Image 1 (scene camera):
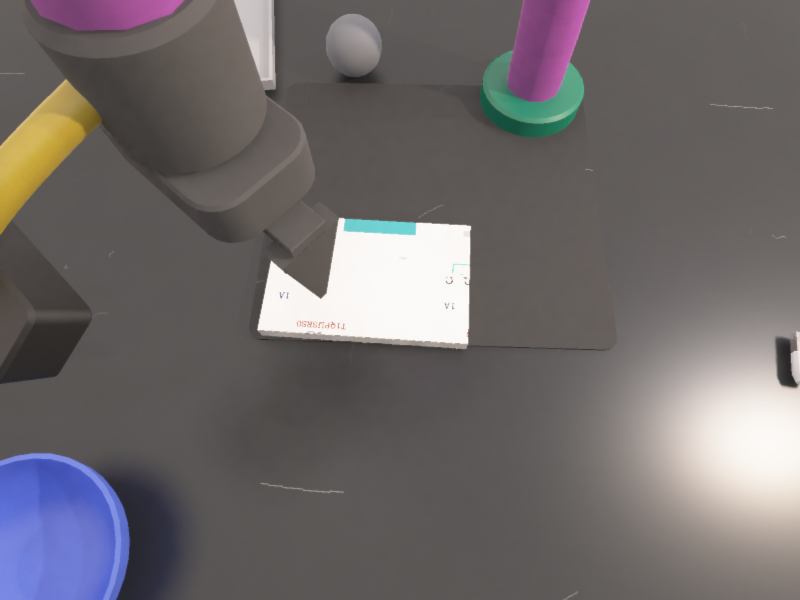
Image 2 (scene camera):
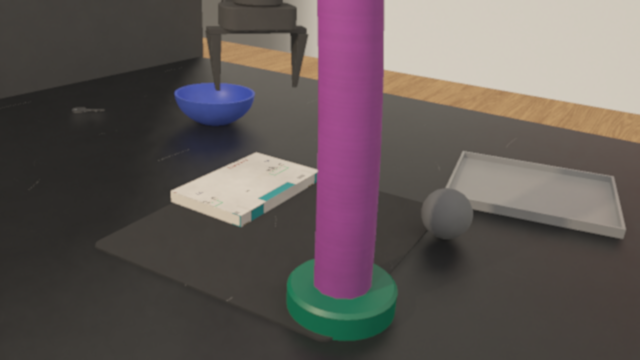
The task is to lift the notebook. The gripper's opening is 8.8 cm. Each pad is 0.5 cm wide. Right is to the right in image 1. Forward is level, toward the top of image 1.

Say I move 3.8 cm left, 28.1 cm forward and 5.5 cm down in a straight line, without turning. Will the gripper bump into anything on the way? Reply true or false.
false
